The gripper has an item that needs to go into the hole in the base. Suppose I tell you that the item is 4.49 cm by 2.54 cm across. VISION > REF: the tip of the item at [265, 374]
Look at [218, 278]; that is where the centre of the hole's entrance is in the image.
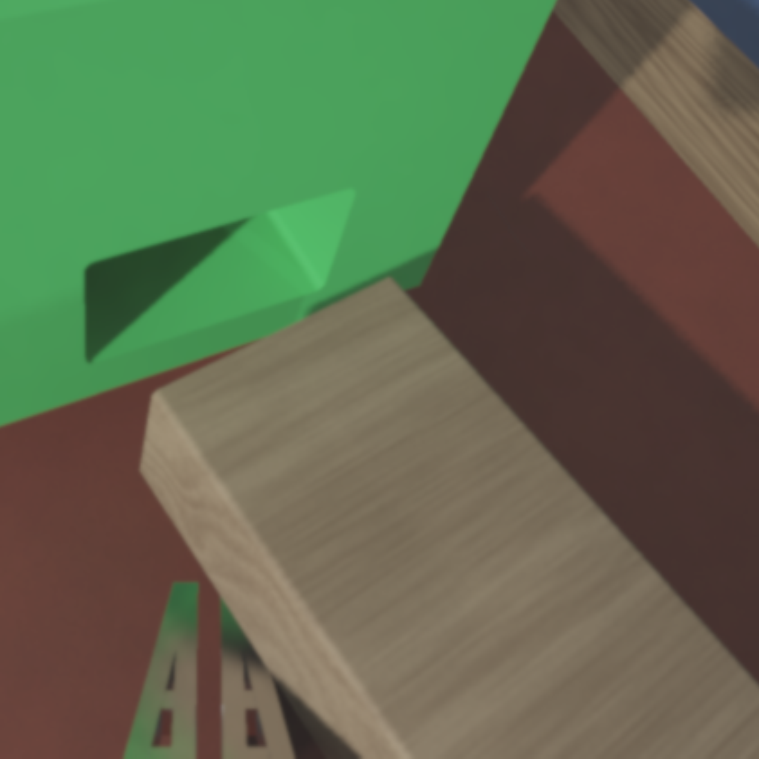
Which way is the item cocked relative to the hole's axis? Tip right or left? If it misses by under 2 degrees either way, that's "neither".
left
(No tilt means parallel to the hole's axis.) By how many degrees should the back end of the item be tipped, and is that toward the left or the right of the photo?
7°, toward the left.
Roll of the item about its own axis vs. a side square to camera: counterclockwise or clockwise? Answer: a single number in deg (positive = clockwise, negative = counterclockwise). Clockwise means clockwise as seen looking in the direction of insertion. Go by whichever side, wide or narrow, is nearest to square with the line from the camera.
28
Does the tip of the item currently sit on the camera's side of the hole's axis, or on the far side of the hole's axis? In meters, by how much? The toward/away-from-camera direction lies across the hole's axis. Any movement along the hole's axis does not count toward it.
far side, 0.006 m
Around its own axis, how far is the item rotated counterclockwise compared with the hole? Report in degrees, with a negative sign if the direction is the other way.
-1
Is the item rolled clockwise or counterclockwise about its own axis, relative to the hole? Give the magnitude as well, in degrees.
clockwise, 1 degree
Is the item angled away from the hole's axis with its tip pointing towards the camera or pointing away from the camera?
towards
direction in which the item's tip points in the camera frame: [-0.55, -0.72, 0.42]
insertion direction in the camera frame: [-0.42, -0.76, 0.49]
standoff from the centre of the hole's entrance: 0.016 m
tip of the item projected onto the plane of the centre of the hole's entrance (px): [222, 299]
